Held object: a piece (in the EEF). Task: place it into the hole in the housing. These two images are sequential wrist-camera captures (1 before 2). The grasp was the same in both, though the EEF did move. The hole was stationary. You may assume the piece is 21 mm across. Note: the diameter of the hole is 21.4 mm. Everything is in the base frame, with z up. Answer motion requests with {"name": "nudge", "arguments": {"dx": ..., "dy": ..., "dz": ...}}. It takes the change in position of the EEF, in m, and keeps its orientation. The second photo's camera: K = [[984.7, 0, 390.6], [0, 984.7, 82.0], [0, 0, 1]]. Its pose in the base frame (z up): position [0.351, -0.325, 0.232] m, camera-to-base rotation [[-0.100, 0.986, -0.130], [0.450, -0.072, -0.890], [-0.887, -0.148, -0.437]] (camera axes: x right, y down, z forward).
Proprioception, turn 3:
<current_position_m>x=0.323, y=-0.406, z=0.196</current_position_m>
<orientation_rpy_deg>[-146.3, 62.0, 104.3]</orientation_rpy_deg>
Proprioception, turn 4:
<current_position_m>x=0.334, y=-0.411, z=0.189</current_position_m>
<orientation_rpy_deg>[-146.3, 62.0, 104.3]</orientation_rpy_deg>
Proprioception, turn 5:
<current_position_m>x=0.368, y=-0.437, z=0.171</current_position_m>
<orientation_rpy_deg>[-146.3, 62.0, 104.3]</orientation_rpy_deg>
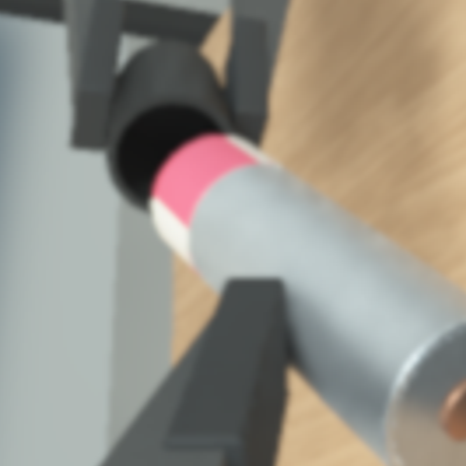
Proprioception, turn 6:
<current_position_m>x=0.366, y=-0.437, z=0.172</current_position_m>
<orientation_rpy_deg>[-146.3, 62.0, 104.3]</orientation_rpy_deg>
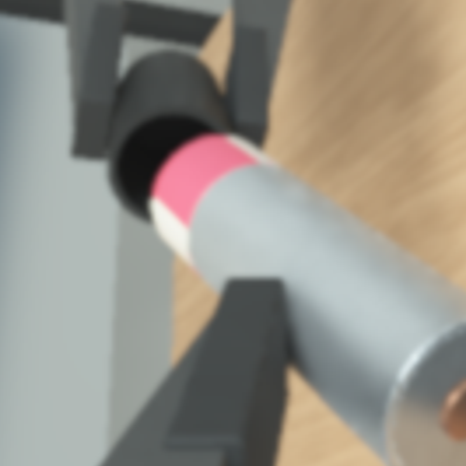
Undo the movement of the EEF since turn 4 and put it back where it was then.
{"name": "nudge", "arguments": {"dx": -0.032, "dy": 0.026, "dz": 0.017}}
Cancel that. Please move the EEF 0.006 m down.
{"name": "nudge", "arguments": {"dx": 0.000, "dy": 0.000, "dz": -0.006}}
